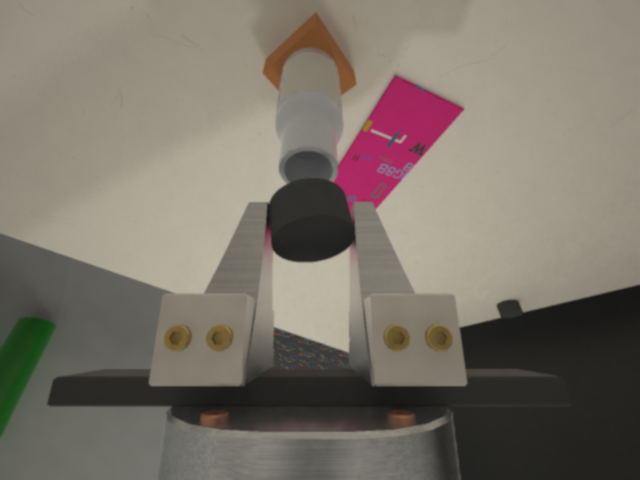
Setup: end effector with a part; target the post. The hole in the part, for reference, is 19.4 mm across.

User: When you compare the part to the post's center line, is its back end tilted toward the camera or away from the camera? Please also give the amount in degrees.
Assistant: Away, 2 degrees
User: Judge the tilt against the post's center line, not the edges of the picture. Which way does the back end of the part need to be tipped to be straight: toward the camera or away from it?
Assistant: The back end needs to be tipped toward the camera.
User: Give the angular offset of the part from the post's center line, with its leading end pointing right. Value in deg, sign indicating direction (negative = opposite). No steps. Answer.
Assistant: -8
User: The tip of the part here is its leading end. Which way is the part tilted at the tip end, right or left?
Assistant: Left
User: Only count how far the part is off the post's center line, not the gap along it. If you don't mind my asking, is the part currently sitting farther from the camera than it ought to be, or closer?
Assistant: farther
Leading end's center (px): [307, 205]
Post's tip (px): [308, 170]
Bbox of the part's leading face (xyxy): [268, 177, 346, 228]
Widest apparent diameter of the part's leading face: 78 px
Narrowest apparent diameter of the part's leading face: 50 px
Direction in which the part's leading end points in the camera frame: [-0.14, -0.82, 0.55]
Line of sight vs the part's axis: 51 degrees
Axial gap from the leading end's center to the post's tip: 11.8 mm
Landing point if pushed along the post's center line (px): [308, 178]
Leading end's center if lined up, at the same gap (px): [307, 198]
